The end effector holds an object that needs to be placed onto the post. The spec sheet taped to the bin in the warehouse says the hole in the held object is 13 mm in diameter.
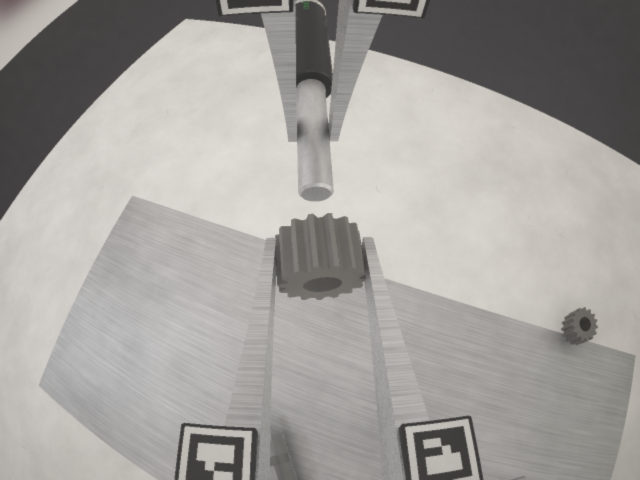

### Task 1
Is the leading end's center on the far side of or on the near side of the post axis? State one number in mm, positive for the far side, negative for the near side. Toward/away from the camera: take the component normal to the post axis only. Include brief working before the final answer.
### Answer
Leading end at x=317, y=236, post at x=316, y=194
Gap along the axis ≈ 13.4 mm
Pushed straight on, it lands at x=315, y=202
Its miss has a component of 8.1 px to the far side
Scale that way ≈ 1.34 px/mm
Offset = 8.1 / 1.34 = 6.0 mm
Answer: 6.0
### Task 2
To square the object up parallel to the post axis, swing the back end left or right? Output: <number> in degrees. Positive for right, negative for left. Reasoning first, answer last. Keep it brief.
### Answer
Leading end at x=317, y=236
10 mm back along its center line: x=320, y=261
If it were straight, that would be at x=318, y=262
The difference has a component of 1.5 px right
At about 2.93 px/mm, that's 1.5 / 2.93 = 0.5 mm
Its back end leans asin(0.5 / 10) = 3° that way, so its leading end points left
Answer: -3
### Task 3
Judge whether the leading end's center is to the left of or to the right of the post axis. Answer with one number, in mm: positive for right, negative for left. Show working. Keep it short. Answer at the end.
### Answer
Leading end at x=317, y=236, post at x=316, y=194
Gap along the axis ≈ 13.4 mm
Pushed straight on, it lands at x=315, y=202
Its miss has a component of 1.0 px left
Scale that way ≈ 2.77 px/mm
Offset = 1.0 / 2.77 = 0.4 mm
Answer: -0.4
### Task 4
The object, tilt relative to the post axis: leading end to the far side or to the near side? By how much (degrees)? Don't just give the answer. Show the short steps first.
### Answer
Leading end at x=317, y=236
10 mm back along its center line: x=320, y=261
If it were straight, that would be at x=318, y=262
The difference has a component of 1.0 px to the near side
At about 0.95 px/mm, that's 1.0 / 0.95 = 1.1 mm
Its back end leans asin(1.1 / 10) = 6° that way, so its leading end points to the far side
Answer: 6 degrees to the far side
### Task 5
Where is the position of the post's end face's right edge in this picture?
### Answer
x=331, y=193
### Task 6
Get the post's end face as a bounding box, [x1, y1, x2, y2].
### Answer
[301, 186, 331, 201]
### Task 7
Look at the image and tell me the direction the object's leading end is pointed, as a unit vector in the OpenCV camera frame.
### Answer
[-0.10, -0.88, 0.47]
